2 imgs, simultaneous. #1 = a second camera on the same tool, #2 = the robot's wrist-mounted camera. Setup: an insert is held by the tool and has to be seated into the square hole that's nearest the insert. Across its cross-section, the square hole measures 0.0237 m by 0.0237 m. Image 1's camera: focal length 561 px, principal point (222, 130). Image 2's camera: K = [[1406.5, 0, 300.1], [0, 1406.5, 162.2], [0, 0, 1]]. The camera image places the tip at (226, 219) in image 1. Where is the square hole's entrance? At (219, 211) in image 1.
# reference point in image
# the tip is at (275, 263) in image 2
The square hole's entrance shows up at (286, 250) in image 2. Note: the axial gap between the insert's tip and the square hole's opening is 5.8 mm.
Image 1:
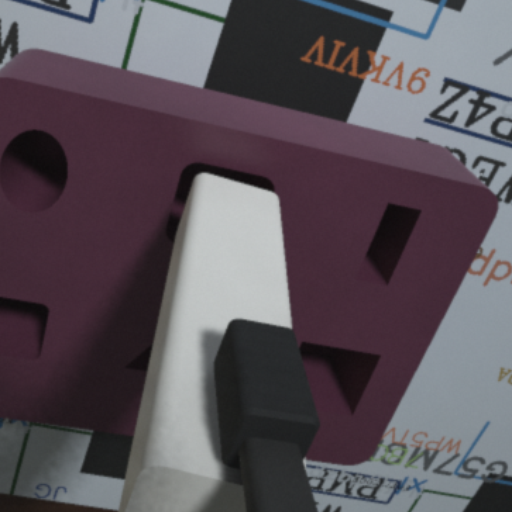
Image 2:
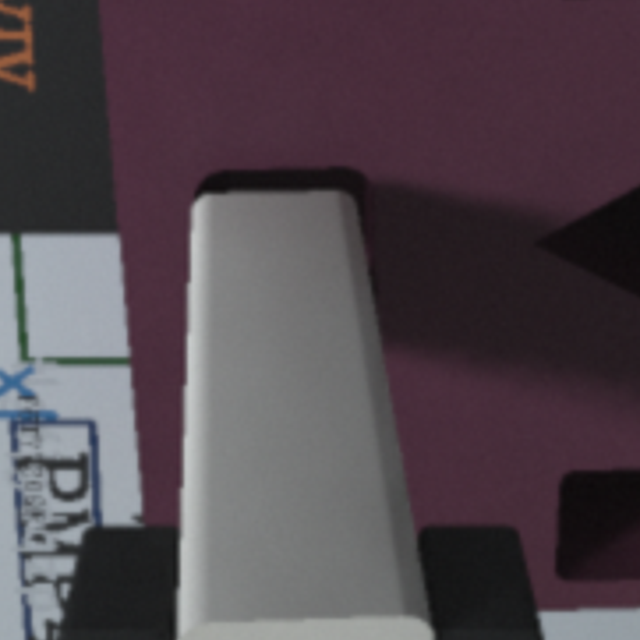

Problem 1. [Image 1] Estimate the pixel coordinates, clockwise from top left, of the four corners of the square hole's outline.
(184, 159), (278, 179), (251, 258), (162, 241)

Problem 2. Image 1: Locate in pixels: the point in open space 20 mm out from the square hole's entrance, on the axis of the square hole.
(224, 258)

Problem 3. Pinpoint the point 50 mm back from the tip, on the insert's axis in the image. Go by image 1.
(215, 389)

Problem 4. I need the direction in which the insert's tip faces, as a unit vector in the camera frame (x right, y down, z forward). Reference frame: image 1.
[0.04, -0.39, 0.92]

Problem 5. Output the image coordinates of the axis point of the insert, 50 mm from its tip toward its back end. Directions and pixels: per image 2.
(293, 530)

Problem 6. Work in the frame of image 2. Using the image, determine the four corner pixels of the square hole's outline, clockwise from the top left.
(192, 171), (374, 165), (376, 326), (202, 332)

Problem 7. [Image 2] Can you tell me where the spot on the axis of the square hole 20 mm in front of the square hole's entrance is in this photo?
(286, 322)

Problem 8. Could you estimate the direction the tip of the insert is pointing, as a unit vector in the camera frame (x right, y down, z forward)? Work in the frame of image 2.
[-0.05, -0.46, 0.89]

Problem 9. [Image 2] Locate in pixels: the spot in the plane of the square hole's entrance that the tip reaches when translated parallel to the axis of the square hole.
(275, 244)

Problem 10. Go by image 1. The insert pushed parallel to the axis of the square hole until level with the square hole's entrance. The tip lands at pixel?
(225, 206)

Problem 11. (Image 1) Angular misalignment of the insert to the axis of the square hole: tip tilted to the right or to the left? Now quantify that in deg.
right, 6°

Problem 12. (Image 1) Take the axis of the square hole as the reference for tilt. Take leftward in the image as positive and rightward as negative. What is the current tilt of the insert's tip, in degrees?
-6°

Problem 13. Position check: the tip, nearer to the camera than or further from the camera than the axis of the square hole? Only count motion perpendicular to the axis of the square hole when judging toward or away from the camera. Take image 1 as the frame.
nearer

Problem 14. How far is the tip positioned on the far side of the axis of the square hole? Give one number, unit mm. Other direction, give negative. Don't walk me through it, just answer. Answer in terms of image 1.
-1

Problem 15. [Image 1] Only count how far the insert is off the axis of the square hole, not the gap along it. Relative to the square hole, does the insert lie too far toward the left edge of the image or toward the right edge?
It lies too far toward the right edge.

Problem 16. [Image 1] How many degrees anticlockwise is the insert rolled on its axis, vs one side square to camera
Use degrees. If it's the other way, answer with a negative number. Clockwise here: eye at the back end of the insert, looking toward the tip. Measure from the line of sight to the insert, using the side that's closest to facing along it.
-14

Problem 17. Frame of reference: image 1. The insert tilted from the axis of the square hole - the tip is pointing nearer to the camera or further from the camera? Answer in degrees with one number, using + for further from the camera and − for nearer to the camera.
0

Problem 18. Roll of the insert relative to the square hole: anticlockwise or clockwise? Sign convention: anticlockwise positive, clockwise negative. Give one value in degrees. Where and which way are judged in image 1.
-2

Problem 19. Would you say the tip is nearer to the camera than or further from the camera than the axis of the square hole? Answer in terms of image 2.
nearer

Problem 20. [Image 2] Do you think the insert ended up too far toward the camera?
Yes
